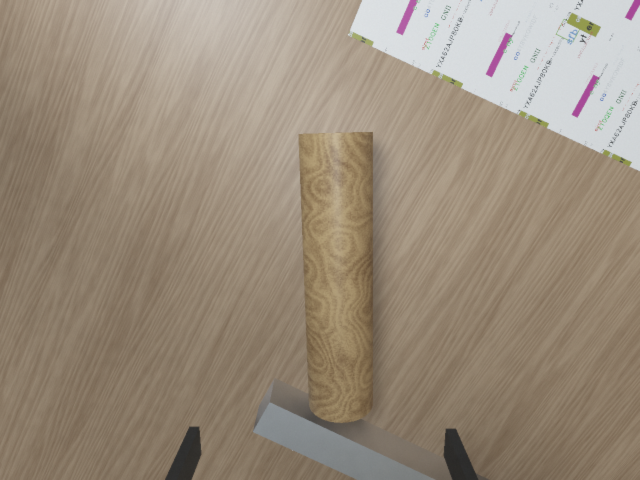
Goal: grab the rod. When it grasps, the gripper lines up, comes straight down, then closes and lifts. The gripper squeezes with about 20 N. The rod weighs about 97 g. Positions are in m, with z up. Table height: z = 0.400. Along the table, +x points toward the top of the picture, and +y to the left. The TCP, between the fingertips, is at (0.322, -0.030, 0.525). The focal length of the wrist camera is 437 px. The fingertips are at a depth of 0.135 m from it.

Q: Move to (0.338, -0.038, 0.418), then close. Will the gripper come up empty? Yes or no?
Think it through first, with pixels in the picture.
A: Open fingertips: (268, 279) and (408, 279)
Their height above the table: 0.018 m
Way in: clear.
The fingers overlap it by 0.018 m from their tips.
Width at the pads: 0.036 m
Once gripped, the pads press on it about 5° from head-on.
Weight: about 97 g
Center of mass: (338, 277), 0.002 m horizontally from the middle of where it's gripped
The pads can hold that.
Answer: No

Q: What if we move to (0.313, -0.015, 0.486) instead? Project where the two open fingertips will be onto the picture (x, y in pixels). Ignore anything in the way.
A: (191, 392) and (378, 393)

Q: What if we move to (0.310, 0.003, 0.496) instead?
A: (137, 415) and (334, 416)

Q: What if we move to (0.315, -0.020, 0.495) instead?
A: (197, 402) and (395, 403)

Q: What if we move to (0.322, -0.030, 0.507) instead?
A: (214, 404) and (430, 406)

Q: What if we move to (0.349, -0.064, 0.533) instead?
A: (309, 375) and (583, 376)

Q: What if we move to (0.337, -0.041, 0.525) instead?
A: (234, 396) and (483, 397)
